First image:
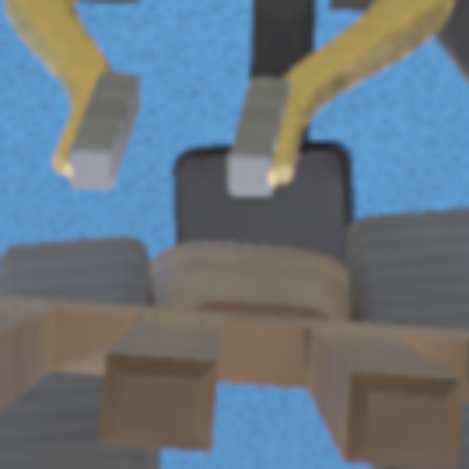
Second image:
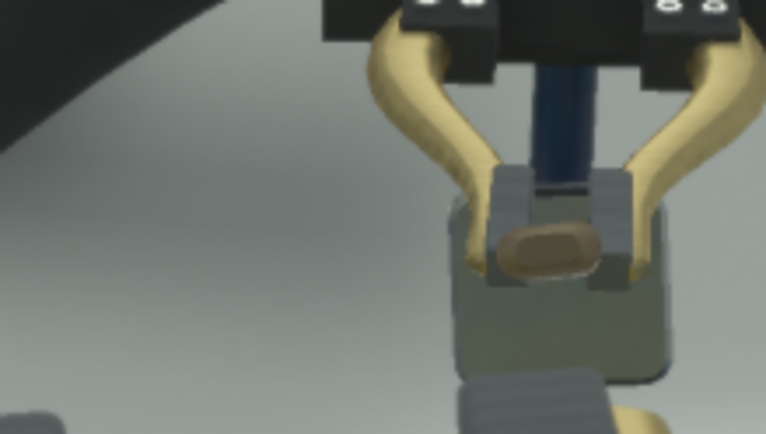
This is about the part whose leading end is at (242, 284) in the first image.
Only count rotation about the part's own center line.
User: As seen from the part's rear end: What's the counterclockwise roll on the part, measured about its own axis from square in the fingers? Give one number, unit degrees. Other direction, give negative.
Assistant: -9
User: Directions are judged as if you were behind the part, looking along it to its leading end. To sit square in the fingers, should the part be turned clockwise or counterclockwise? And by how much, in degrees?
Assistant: 9° counterclockwise
